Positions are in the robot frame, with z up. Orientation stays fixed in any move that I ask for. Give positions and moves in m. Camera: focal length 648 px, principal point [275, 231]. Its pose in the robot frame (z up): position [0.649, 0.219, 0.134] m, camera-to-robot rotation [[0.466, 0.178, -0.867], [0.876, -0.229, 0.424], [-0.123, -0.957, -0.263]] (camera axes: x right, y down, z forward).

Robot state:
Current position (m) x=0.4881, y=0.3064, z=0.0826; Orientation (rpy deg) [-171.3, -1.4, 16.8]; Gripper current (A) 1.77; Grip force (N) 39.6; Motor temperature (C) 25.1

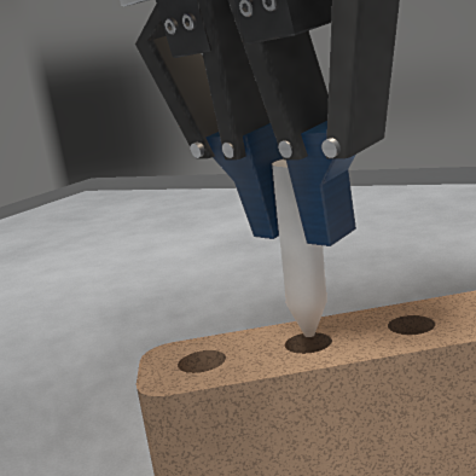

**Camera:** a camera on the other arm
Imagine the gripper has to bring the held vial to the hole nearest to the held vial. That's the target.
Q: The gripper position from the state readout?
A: x=0.4881, y=0.3064, z=0.0826
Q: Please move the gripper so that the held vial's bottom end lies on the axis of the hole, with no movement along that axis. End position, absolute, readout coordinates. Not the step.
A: x=0.4888, y=0.3053, z=0.0826
